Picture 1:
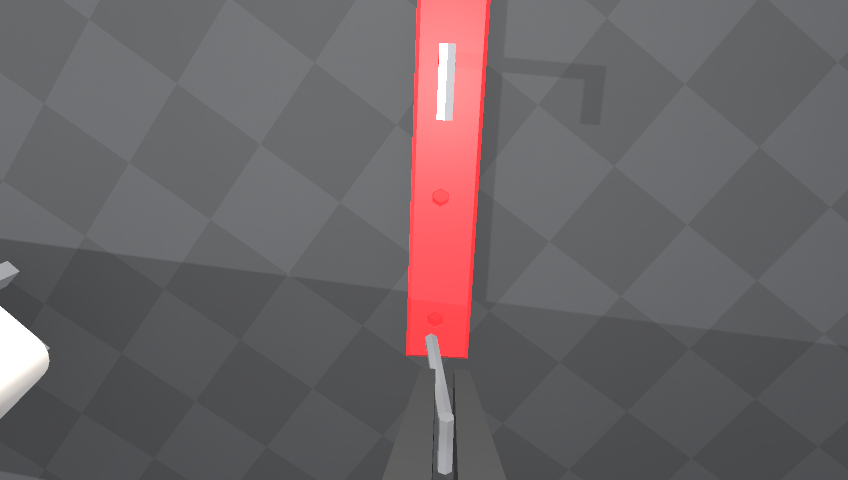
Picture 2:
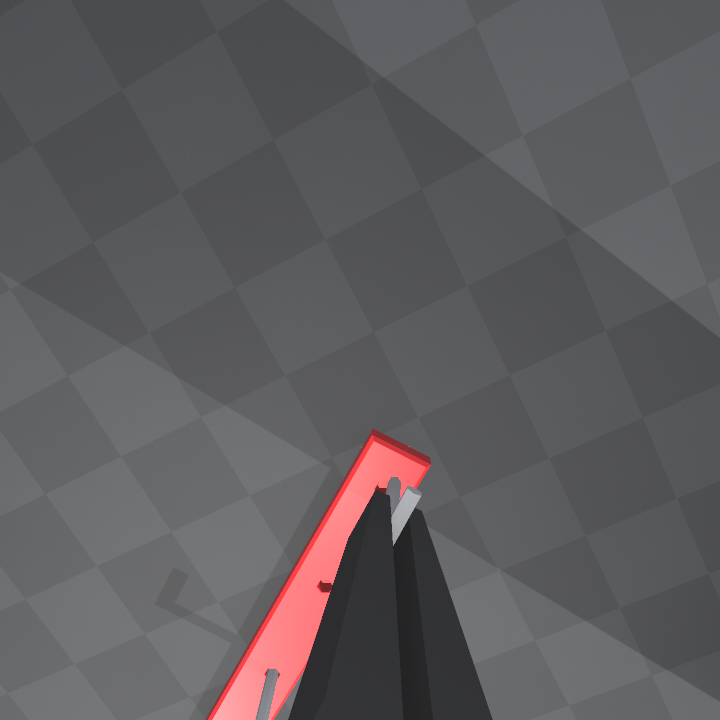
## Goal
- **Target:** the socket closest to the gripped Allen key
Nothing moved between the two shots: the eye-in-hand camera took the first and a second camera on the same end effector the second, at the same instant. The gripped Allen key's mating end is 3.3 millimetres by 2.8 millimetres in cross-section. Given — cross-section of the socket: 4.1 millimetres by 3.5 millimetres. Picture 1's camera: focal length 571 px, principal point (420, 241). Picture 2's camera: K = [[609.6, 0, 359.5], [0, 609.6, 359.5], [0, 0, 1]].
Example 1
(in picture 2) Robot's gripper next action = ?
Tilt the gripped Allen key's tail end 4 deg right and 8 deg away from the camera, pivoting on its tip. Move the gripped Allen key 3 mm left and 3 mm away from the camera. Then slide it straight in.
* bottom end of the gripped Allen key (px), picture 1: (430, 338)
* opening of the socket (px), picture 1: (435, 319)
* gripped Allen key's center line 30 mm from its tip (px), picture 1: (444, 415)
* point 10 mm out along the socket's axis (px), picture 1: (434, 337)
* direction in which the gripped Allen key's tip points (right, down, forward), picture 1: [-0.08, -0.36, 0.93]
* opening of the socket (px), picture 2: (383, 489)
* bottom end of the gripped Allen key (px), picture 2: (394, 482)
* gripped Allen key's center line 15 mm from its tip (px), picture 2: (391, 506)
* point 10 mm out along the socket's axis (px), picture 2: (383, 510)
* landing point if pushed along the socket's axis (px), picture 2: (394, 477)
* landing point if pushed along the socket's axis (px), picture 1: (431, 334)
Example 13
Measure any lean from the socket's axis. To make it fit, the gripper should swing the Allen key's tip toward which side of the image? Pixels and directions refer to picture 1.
Right
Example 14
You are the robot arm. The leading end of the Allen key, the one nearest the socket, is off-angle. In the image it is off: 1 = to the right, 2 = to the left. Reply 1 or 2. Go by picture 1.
2
